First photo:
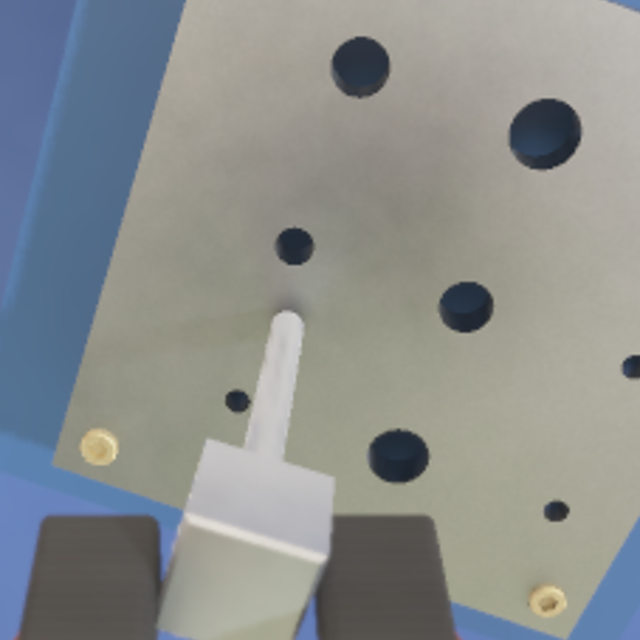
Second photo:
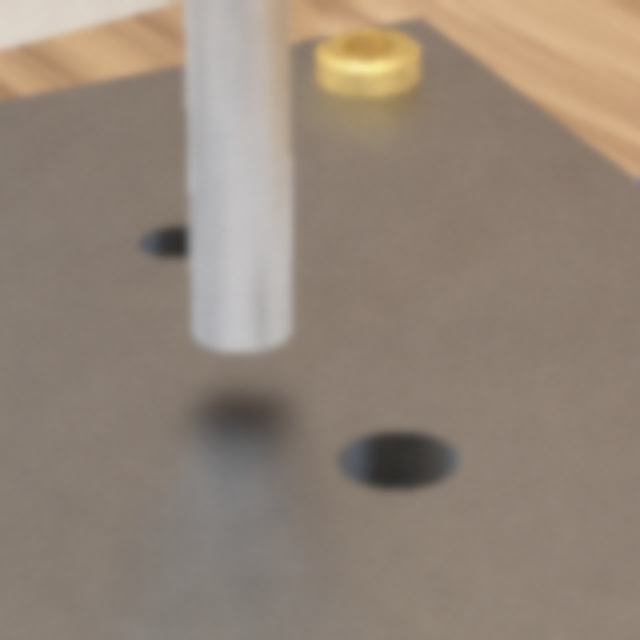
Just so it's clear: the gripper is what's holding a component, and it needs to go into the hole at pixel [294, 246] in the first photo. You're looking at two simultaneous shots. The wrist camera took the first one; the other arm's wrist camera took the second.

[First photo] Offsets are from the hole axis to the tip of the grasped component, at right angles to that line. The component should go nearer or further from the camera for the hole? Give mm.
Nearer, 9.6 mm.
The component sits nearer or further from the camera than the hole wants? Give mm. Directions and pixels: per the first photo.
Further, 9.6 mm.
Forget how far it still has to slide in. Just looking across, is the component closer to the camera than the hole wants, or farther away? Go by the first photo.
farther away
